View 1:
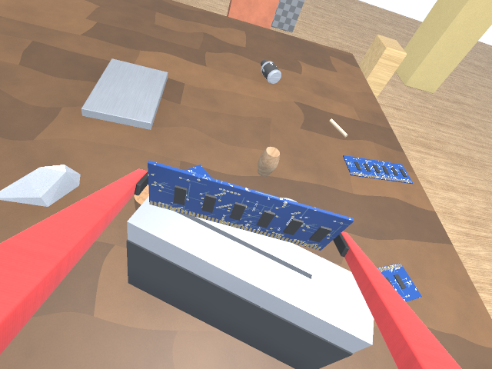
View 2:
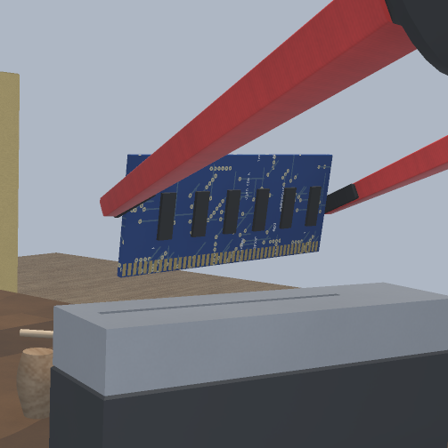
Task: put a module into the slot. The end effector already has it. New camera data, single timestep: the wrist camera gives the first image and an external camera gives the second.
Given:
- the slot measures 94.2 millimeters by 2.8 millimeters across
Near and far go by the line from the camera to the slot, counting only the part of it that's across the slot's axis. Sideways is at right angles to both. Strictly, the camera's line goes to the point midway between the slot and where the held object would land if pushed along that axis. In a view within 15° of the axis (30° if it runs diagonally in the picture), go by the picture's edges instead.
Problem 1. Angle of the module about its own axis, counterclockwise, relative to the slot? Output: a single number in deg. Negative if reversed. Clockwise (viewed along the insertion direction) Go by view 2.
13
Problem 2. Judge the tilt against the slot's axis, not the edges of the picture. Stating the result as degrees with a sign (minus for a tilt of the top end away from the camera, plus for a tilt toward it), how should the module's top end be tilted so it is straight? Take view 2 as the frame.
-5°
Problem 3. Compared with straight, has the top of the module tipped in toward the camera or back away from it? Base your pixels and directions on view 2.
It has tipped 5 degrees in toward the camera.
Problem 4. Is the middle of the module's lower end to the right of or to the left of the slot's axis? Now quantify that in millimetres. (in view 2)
left, 0.5 mm
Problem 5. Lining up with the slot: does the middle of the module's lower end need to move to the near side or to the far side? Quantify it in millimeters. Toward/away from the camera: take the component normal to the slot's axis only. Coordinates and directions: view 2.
far side, 2.2 mm
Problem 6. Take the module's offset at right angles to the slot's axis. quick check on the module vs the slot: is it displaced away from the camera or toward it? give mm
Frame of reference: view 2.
toward the camera, 2.2 mm
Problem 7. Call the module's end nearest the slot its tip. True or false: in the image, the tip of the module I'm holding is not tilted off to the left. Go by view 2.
False
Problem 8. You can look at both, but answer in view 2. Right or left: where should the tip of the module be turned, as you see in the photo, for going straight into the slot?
right
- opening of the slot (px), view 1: (235, 239)
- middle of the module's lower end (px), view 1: (237, 227)
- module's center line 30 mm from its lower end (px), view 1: (251, 196)
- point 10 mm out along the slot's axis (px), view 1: (239, 229)
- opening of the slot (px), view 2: (229, 303)
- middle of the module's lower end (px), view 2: (229, 262)
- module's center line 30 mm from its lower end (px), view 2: (240, 168)
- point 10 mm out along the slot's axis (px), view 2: (230, 272)
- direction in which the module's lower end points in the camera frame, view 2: [-0.09, 0.97, 0.23]
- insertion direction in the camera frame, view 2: [-0.03, 0.99, 0.14]
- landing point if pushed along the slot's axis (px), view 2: (227, 304)
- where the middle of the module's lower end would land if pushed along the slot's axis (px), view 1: (231, 239)
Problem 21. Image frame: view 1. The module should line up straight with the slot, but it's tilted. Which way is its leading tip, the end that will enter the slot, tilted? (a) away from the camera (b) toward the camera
a
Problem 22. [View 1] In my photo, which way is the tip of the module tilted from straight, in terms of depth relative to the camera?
Away from the camera
